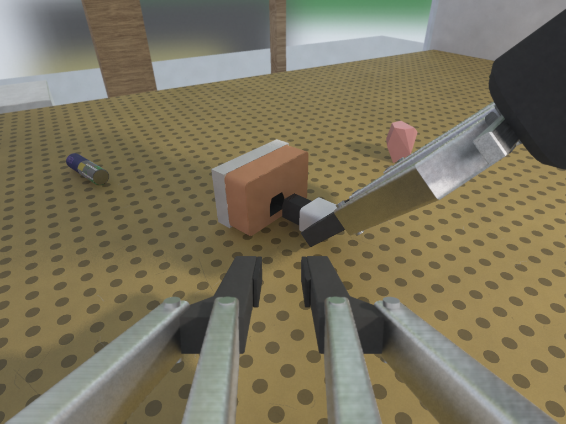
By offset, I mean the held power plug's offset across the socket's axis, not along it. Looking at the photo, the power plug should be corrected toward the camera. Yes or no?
Yes
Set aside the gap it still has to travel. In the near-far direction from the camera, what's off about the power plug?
It's too far from the camera.
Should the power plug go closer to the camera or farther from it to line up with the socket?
Closer
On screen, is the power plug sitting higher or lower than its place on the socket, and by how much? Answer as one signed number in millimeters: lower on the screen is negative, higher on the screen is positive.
+3.0 mm
